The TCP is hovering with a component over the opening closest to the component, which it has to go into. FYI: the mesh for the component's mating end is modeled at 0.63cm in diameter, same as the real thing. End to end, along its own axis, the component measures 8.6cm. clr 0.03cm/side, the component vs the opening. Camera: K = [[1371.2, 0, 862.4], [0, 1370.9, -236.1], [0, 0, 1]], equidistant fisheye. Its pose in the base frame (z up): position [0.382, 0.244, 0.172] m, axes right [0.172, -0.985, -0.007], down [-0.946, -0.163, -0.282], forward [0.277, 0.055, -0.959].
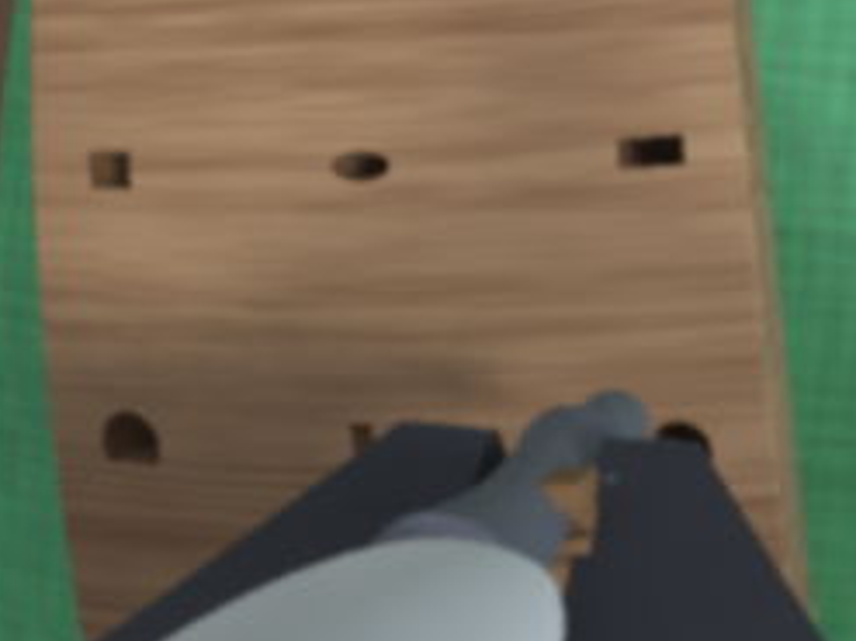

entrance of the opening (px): [679, 453]
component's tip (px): [615, 422]
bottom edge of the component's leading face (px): [615, 455]
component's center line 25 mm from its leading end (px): [551, 486]
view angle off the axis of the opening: 14.7°
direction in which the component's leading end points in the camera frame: [0.01, 0.28, 0.96]

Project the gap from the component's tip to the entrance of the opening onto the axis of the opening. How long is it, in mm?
Can't tell exactly when looking along the axis: roughly 20 to 36 mm. A look from the side would help.
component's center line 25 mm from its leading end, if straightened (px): [551, 485]

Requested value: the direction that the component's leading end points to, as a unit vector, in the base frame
[0.00, 0.00, -1.00]

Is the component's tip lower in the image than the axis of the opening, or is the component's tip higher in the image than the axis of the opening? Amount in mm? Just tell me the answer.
8 mm higher

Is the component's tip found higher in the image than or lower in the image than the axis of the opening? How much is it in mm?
8 mm higher

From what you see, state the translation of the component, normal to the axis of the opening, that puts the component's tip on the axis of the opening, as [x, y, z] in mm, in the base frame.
[-7.0, -3.9, 0.0]

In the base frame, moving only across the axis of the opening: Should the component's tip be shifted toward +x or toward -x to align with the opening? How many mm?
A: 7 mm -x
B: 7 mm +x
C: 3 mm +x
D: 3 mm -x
A
